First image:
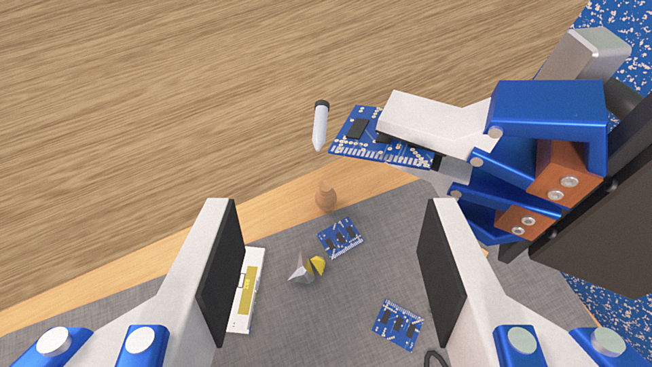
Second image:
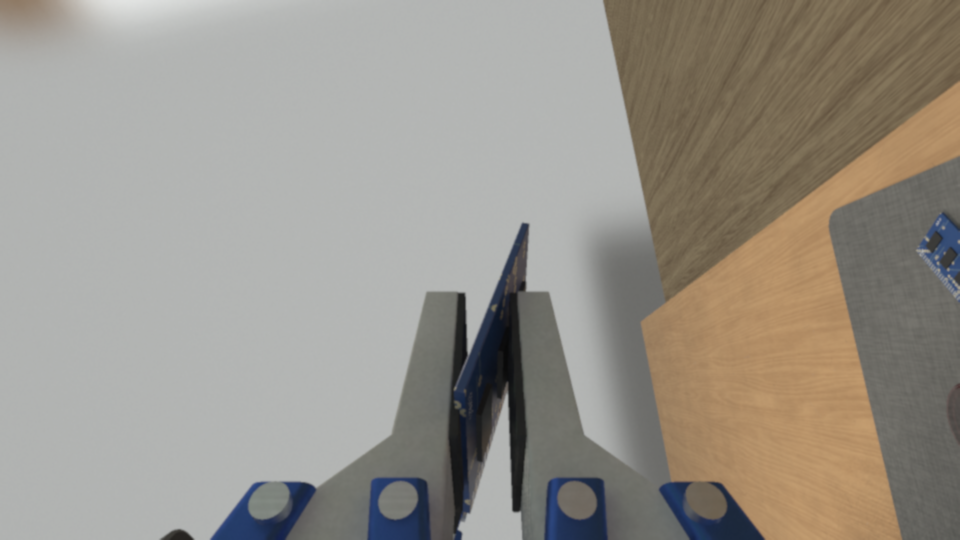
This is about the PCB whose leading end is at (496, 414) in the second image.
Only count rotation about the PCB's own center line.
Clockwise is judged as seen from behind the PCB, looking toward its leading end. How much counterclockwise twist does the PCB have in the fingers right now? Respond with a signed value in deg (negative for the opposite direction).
-15
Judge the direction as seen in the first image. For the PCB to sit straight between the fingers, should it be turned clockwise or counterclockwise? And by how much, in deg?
15 degrees clockwise
